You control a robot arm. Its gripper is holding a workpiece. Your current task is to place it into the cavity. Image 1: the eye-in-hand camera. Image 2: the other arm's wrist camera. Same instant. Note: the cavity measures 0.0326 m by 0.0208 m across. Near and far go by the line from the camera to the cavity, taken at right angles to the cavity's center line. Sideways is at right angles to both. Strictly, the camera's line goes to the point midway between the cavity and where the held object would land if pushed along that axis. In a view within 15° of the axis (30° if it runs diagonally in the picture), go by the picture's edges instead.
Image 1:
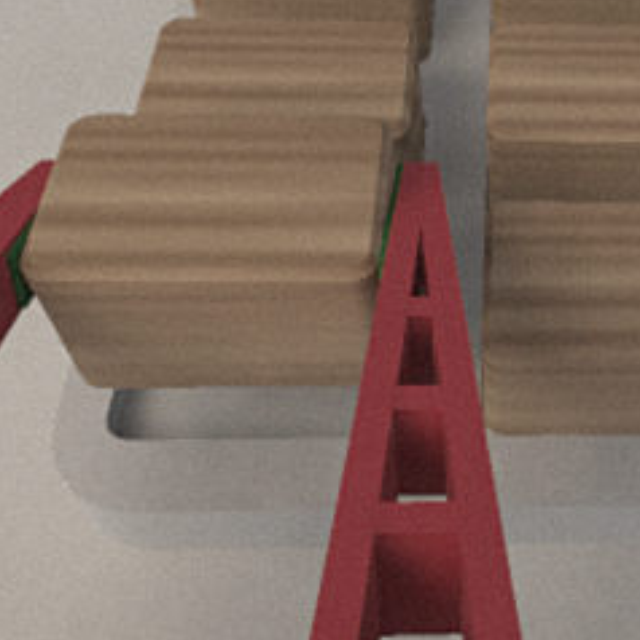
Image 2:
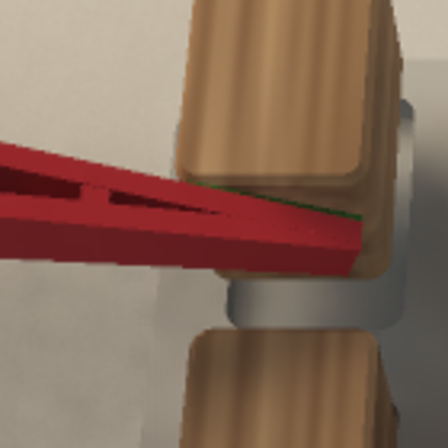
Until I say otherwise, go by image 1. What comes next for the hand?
It's lined up and straight, so slide it straight in.
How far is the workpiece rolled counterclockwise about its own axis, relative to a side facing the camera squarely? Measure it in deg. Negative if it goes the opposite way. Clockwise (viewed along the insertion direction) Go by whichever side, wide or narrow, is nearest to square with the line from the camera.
-22.0
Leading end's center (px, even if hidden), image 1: (252,308)
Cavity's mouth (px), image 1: (266,356)
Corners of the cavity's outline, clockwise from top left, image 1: (142,281), (414,281), (402,437), (100,440)
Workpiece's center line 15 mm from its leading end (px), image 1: (227,226)
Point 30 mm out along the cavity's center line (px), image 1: (218,195)
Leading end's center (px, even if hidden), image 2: (310,163)
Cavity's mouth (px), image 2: (322,209)
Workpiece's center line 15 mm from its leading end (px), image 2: (289,87)
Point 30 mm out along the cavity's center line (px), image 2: (282,61)
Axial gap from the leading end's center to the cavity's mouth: 10.1 mm
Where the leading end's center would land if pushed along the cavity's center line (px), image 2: (322,209)
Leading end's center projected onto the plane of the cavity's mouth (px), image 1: (266,356)
